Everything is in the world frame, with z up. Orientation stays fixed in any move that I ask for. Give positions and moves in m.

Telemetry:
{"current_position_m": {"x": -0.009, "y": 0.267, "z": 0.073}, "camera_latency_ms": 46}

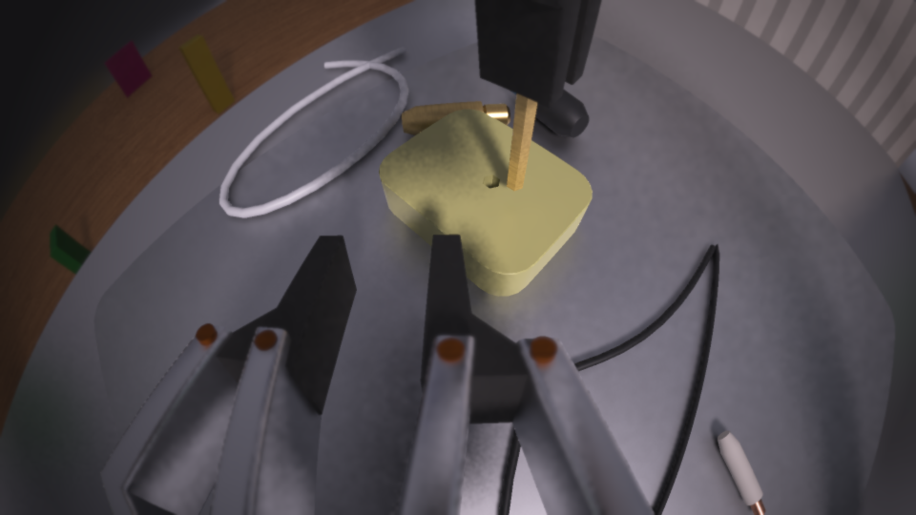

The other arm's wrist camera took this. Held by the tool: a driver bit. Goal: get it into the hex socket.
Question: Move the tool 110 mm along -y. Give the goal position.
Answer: {"x": -0.009, "y": 0.157, "z": 0.073}

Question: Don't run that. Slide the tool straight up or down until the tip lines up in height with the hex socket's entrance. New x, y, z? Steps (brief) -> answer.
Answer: Now at {"x": -0.009, "y": 0.267, "z": 0.073}
Move by {"x": 0.000, "y": 0.000, "z": -0.007}
x: -0.009 + 0.000 = -0.009
y: 0.267 + 0.000 = 0.267
z: 0.073 - 0.007 = 0.066
Final answer: {"x": -0.009, "y": 0.267, "z": 0.066}

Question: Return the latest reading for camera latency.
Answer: 46 ms
